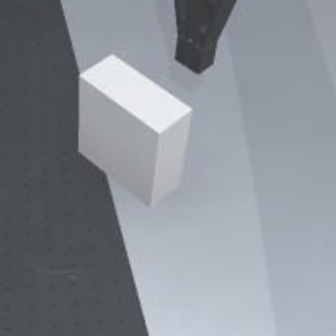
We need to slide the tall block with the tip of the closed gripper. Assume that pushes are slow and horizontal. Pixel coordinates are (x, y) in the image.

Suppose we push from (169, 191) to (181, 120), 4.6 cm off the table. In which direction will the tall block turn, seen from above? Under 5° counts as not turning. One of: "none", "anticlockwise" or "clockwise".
anticlockwise
